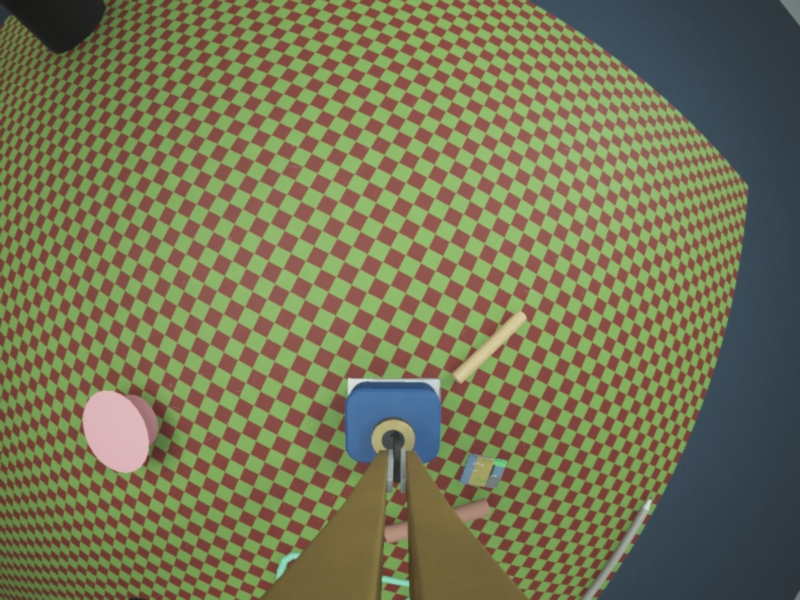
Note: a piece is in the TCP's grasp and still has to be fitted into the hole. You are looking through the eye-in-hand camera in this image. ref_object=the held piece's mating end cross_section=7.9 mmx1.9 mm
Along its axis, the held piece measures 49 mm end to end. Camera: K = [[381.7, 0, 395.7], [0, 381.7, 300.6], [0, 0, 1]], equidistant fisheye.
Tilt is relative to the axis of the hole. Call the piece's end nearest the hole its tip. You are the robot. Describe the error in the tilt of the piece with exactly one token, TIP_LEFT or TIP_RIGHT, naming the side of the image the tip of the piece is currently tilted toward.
TIP_LEFT

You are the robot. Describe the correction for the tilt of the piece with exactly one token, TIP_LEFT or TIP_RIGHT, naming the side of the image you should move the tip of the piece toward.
TIP_RIGHT

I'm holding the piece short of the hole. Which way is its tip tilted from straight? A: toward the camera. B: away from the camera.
B
